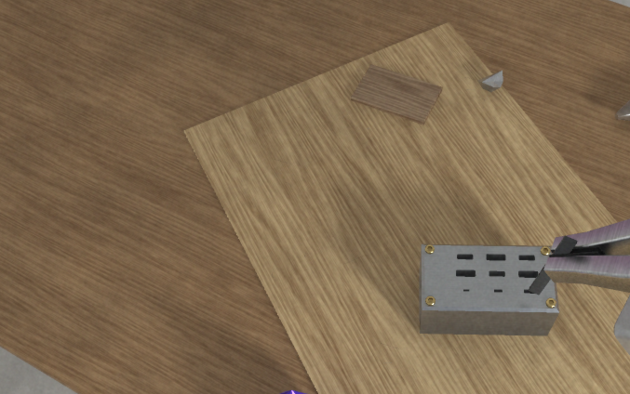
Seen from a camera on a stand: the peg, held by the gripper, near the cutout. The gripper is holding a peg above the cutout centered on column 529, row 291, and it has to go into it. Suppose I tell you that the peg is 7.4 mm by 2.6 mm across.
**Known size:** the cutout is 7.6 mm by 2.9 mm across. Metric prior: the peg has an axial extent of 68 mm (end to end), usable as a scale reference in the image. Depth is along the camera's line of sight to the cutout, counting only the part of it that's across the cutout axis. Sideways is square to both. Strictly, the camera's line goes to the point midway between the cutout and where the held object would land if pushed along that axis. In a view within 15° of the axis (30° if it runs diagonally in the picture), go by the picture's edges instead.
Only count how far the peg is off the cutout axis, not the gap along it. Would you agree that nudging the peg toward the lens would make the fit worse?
Yes
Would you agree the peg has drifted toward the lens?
Yes
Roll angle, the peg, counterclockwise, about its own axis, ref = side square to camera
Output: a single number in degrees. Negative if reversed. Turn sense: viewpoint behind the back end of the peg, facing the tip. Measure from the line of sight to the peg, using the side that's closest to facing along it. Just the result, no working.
13.0
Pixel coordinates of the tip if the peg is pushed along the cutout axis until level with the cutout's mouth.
(530, 300)
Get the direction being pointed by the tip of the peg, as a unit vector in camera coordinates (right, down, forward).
[-0.09, 0.47, 0.88]
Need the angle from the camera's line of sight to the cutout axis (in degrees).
27.8°
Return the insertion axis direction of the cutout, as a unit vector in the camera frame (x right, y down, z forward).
[0.02, 0.49, 0.87]
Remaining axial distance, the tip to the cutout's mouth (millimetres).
13.2 mm
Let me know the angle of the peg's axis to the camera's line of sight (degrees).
30.2°
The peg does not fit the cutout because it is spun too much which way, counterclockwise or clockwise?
clockwise
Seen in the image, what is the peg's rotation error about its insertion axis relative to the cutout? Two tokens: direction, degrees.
clockwise 22.2
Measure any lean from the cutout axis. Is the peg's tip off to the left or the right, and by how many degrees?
The left, 6.1°
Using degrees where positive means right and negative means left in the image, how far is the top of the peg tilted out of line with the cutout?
6.1°
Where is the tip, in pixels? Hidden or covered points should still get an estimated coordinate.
(534, 291)
